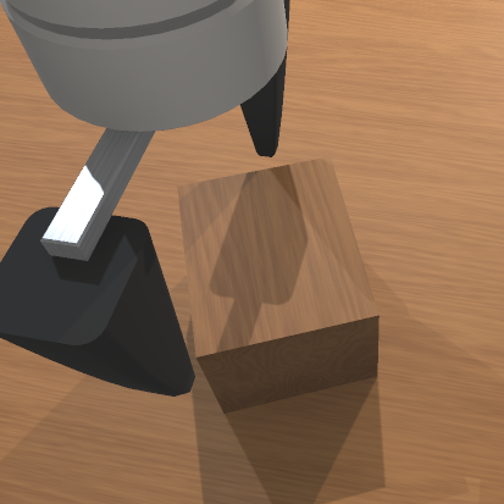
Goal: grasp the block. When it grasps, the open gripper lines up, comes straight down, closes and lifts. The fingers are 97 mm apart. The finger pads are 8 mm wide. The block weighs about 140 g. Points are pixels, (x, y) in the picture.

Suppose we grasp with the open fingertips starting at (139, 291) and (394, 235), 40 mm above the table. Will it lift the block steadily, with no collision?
Yes.
